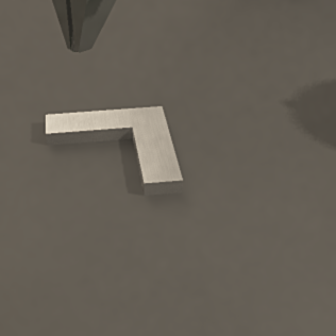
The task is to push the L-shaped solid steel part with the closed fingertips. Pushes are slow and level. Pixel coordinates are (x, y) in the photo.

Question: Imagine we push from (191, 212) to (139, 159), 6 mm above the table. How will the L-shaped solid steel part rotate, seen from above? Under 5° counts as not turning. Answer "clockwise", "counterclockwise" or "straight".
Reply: straight
